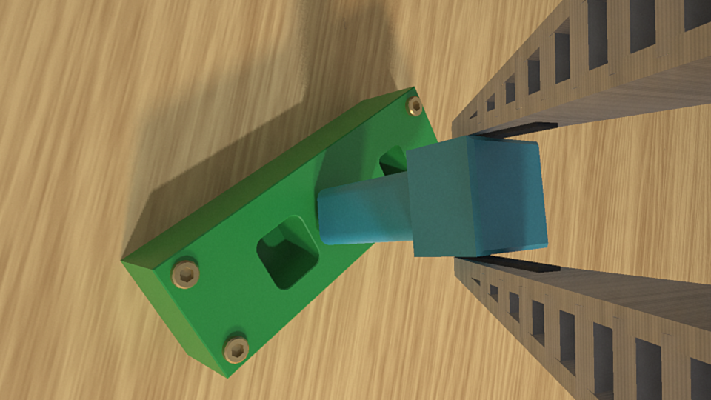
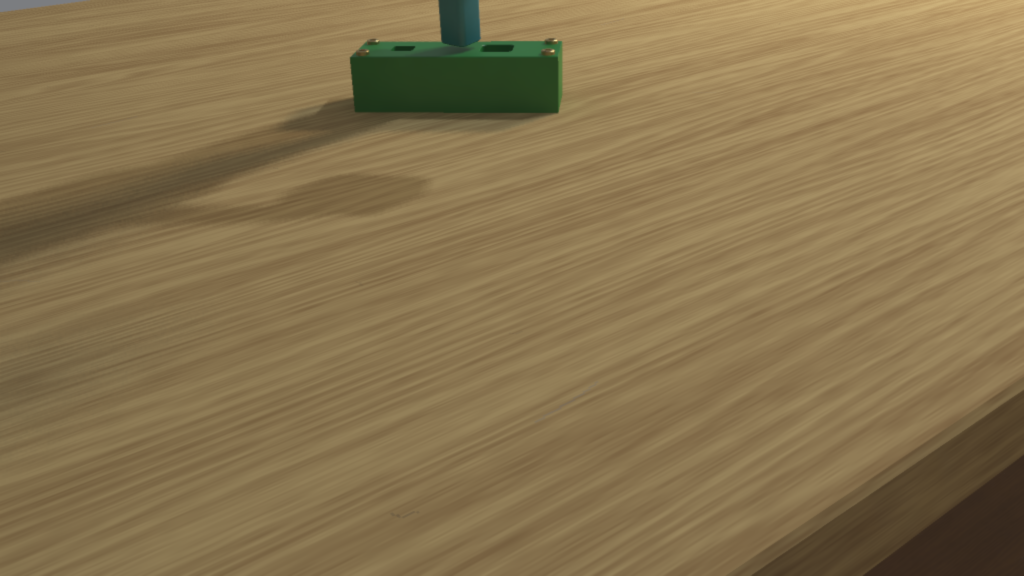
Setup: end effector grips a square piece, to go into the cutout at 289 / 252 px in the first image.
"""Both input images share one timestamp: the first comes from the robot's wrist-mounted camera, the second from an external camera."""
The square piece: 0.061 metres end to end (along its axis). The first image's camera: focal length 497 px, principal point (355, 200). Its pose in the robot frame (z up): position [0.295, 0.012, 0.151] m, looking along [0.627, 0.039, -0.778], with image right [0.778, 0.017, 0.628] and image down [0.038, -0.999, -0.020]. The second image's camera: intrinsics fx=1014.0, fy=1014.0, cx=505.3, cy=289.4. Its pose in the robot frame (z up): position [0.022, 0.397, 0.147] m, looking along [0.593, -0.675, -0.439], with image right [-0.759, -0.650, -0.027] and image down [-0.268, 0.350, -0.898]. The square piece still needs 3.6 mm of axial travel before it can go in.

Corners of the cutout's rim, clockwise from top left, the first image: (252, 245), (297, 211), (323, 258), (282, 294)
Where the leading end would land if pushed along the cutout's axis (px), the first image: (333, 216)
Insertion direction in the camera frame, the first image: [-0.63, 0.02, 0.78]
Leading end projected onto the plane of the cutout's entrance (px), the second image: (461, 48)
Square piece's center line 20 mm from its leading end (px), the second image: (458, 2)
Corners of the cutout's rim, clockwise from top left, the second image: (482, 44), (514, 44), (511, 51), (478, 51)
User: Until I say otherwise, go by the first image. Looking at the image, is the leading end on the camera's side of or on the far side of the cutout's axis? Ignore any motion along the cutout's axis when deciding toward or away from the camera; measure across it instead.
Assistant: Far side
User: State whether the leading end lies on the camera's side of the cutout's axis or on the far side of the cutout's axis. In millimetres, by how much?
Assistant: Far side, 14.6 mm
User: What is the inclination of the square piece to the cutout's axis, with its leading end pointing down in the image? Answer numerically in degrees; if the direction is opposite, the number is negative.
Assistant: 4
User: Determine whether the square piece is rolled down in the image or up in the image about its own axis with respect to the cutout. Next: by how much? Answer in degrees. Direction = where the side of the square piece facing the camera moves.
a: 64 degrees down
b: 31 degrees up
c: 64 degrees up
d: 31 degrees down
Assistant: b
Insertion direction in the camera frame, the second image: [0.03, 0.90, 0.44]
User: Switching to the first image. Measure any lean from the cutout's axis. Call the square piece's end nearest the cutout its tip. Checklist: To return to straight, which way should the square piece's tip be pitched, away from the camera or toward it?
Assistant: The tip should be pitched 3° toward the camera.
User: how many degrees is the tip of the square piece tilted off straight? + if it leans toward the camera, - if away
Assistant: -3°
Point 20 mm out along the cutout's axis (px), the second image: (495, 8)
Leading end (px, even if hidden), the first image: (340, 216)
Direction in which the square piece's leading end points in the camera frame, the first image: [-0.59, 0.10, 0.80]
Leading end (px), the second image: (461, 41)
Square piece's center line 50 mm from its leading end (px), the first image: (470, 199)
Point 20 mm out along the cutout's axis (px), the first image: (331, 256)
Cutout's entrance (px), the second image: (496, 48)
